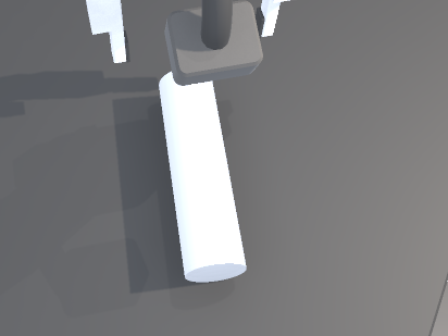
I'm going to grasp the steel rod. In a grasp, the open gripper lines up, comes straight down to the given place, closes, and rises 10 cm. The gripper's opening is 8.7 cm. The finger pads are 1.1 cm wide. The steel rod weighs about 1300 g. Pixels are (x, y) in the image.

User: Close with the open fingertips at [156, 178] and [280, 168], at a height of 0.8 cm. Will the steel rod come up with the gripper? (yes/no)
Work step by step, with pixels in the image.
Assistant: Way in: clear.
The fingers overlap it by 3.1 cm from their tips.
Width at the pads: 3.8 cm
Once gripped, the pads press on it head-on.
Weight: about 1300 g
Center of mass: [199, 170], 0.2 cm horizontally from the middle of where it's gripped
The pads can hold that.
Answer: yes
